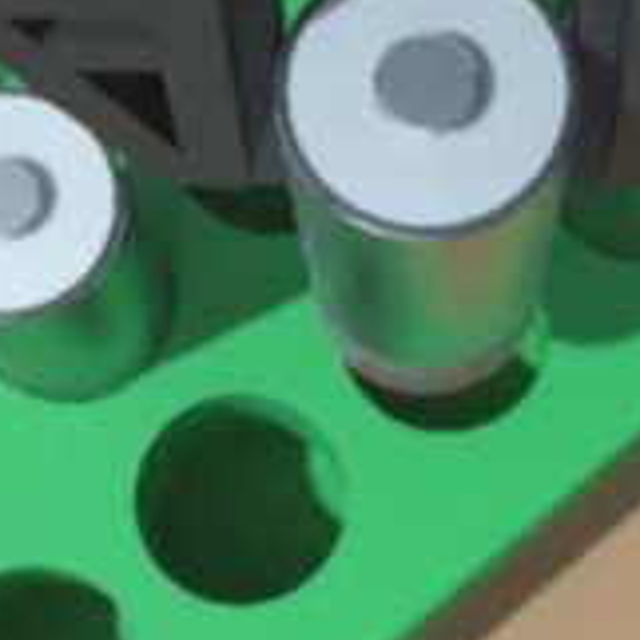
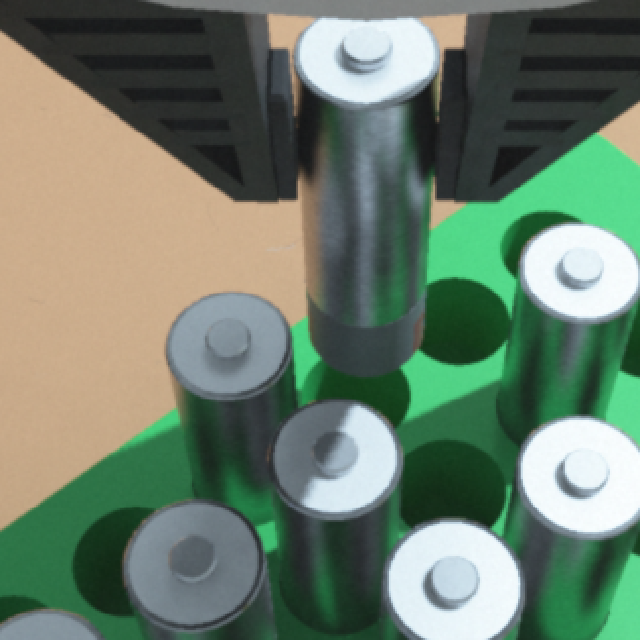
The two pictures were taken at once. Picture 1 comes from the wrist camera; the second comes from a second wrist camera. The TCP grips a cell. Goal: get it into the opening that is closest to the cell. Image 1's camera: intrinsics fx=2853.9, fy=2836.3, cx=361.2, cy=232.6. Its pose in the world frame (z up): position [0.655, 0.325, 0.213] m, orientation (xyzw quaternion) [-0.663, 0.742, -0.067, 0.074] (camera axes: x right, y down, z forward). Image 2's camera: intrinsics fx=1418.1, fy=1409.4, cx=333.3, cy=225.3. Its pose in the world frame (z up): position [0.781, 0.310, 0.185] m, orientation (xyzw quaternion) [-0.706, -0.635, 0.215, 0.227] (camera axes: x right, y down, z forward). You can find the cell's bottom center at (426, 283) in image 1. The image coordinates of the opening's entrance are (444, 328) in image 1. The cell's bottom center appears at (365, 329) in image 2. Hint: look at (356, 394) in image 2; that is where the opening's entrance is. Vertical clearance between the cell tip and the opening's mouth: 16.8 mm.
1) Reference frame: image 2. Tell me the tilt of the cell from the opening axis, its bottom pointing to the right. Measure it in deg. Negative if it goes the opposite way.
0
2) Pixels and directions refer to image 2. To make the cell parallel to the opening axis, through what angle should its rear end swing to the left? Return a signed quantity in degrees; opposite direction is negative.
0
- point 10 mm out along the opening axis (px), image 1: (445, 303)
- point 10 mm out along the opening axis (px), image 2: (355, 356)
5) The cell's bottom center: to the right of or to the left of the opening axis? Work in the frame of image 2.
right
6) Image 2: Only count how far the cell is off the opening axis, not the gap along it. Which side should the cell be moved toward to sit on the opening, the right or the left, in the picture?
left
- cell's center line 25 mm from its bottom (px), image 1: (426, 201)
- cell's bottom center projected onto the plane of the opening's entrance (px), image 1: (426, 326)
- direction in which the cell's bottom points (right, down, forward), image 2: [0.02, 0.59, 0.80]
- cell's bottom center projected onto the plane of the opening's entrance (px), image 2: (365, 395)
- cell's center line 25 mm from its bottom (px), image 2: (366, 208)
